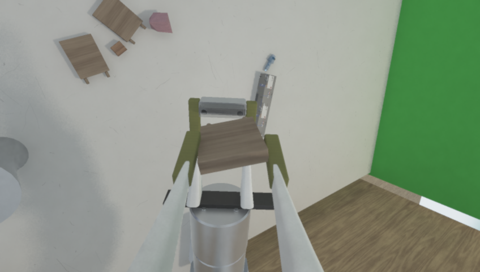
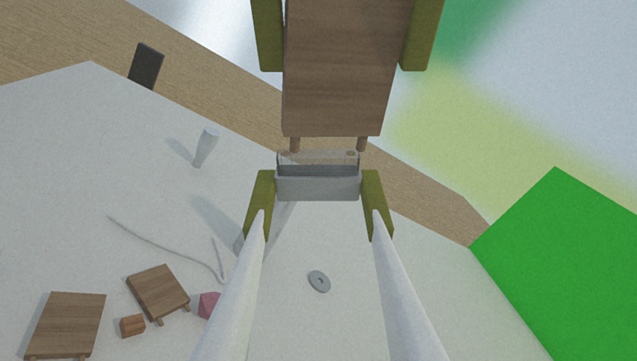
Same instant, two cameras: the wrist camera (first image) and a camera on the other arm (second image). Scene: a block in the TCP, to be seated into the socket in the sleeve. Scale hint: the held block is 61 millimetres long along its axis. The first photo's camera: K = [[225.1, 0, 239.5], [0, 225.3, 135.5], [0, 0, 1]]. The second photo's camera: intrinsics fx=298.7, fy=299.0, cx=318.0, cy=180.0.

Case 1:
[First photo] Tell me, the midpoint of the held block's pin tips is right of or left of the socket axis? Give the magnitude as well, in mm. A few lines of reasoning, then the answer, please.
Tip at (226, 121), socket at (222, 113)
Gap along the axis ≈ 4.7 mm
Pushed straight in, it lands at (227, 119)
Its miss has a component of 5.7 px right
Scale that way ≈ 1.22 px/mm
Offset = 5.7 / 1.22 = 4.7 mm
Answer: 4.7 mm right
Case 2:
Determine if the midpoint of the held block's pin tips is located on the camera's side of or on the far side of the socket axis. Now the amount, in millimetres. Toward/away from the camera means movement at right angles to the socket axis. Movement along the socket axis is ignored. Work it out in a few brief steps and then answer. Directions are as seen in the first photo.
The first photo: tip at (226, 121), socket at (222, 113)
The second photo: tip at (328, 151), socket at (318, 153)
Let g be the gap along the axis, d the offset away from the first photo's camera, and s the offset to the right in the first photo
s ≈ 4.7 mm
In the first photo it looks 6.4 mm out along the axis: 0.37 g + 0.93 d - 0.03 s = 6.4
In the second photo it looks 1.1 mm out along the axis: 0.85 g - 0.53 d - 0.04 s = 1.1
Solving: g = 4.7 mm, d = 5.2 mm
Answer: 5.2 mm to the far side
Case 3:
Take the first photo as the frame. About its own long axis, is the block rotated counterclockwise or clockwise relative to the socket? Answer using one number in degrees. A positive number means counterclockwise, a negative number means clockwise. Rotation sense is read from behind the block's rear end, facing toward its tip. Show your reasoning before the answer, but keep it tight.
Across its tip, its midline runs from (206, 125) to (247, 118)
Matched to the socket, that would run from (205, 121) to (247, 121)
So it's rolled about 12° counterclockwise
Answer: 12
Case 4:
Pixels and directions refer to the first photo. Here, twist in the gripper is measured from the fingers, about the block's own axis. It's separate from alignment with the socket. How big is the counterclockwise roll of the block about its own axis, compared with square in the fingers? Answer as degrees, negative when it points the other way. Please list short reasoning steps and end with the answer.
Across its tip, its midline runs from (206, 125) to (247, 118)
Square in the fingers, that would run from (205, 121) to (247, 122)
So it's rolled about 12° counterclockwise
Answer: 12
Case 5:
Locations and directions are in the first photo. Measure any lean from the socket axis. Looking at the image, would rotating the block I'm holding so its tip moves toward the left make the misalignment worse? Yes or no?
Yes
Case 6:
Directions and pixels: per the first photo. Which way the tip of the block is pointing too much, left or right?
It points too much to the left.
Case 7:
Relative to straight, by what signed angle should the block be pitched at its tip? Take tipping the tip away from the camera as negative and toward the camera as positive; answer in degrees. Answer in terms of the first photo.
+2°
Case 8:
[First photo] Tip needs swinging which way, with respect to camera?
Toward the camera.
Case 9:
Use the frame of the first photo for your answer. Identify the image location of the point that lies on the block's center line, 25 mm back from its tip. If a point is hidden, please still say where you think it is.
(229, 135)
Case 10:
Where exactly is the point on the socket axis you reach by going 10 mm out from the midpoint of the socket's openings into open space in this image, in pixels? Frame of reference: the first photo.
(221, 117)
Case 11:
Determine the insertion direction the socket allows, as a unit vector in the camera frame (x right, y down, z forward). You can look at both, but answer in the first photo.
[-0.02, -0.46, 0.89]
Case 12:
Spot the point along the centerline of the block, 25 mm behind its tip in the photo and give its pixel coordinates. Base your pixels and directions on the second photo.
(335, 94)
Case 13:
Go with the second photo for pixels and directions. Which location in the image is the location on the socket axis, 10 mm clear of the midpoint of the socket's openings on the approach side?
(318, 133)
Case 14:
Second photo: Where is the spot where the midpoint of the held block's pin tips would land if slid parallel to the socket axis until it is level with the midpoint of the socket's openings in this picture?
(327, 160)
